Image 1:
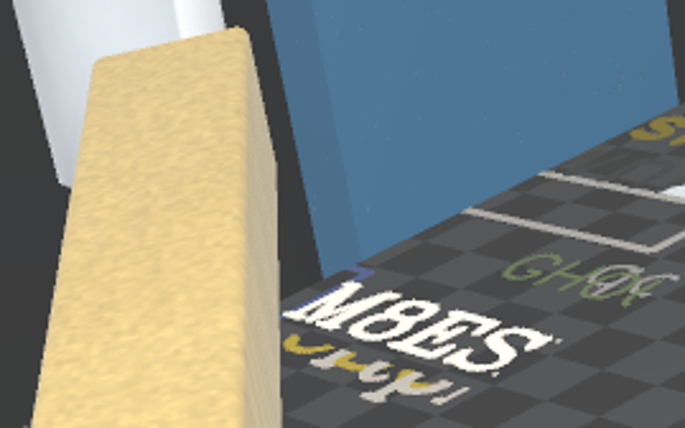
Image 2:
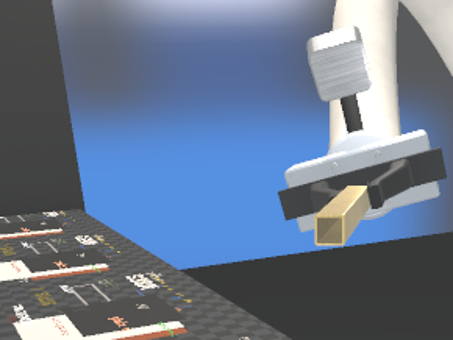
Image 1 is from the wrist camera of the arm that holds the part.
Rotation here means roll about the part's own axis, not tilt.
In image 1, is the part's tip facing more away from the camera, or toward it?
away

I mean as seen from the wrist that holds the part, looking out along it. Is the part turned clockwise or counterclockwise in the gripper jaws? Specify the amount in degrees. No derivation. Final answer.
counterclockwise, 14°

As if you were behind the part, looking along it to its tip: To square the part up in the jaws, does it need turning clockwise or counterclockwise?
clockwise
